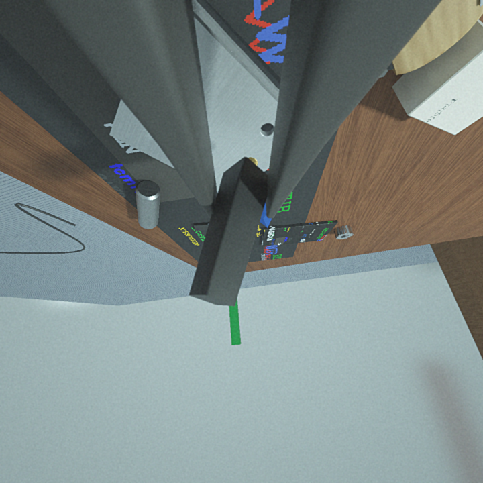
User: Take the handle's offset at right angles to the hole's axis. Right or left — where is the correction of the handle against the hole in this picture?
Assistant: Right
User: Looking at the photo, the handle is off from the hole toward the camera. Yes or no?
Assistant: No
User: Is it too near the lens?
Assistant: No
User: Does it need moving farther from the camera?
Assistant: No.
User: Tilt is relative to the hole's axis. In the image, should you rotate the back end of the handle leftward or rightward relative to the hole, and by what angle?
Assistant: Rightward, 13.2°
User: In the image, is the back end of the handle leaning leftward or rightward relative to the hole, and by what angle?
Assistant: Leftward, 13.2°
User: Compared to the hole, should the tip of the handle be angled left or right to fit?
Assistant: Left.
